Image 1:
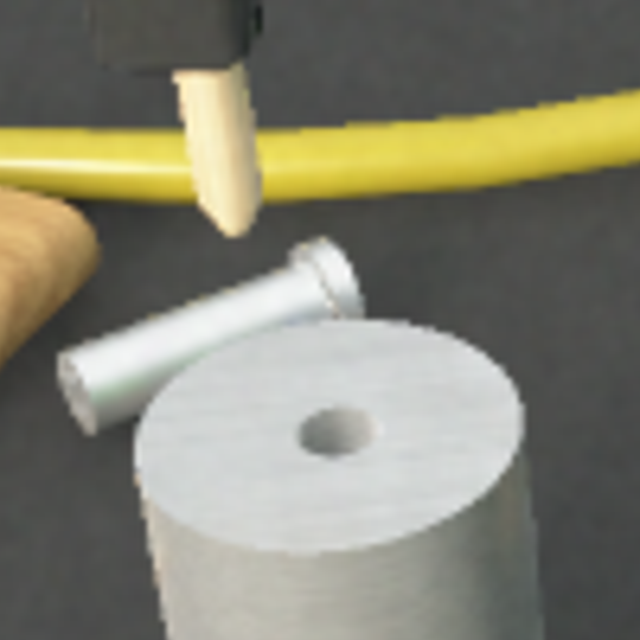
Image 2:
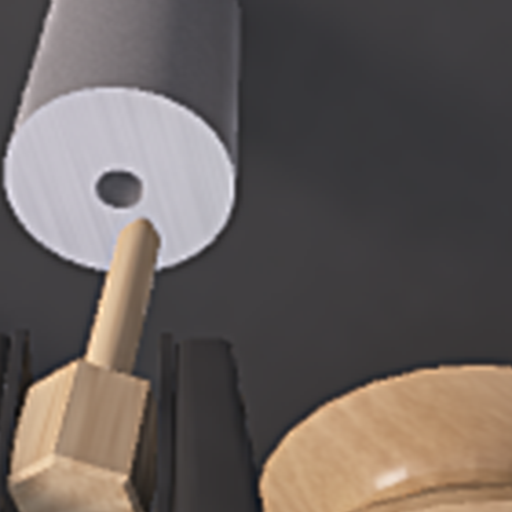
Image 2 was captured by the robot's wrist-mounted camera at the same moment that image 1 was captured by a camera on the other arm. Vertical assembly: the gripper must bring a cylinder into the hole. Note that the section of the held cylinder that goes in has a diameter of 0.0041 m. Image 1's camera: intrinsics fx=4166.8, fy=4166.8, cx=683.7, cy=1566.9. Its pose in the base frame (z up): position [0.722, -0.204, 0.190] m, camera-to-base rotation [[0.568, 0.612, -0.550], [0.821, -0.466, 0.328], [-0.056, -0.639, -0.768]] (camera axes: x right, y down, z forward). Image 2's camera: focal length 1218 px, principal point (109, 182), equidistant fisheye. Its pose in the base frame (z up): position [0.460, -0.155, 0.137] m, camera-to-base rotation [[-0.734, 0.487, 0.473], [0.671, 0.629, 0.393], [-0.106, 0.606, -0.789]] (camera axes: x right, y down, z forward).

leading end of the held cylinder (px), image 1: (236, 227)
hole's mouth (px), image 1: (338, 431)
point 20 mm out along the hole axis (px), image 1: (297, 146)
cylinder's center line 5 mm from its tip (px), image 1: (224, 157)
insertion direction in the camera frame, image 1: [0.06, 0.64, 0.77]
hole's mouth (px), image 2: (119, 189)
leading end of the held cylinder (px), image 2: (143, 223)
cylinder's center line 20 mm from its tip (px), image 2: (106, 374)
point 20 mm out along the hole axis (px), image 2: (98, 319)
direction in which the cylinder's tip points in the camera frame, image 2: [0.18, -0.61, 0.77]
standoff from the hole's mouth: 12.2 mm
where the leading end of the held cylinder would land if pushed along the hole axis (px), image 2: (153, 149)
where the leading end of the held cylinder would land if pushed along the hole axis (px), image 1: (262, 396)

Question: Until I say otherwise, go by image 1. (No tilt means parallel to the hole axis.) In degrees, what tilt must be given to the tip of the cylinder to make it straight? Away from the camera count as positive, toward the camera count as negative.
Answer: -4°

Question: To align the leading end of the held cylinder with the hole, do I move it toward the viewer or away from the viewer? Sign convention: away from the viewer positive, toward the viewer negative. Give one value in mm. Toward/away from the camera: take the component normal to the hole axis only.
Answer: -4.9

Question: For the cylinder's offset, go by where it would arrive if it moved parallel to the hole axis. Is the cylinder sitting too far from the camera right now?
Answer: Yes

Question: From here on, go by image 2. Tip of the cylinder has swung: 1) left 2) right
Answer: 2
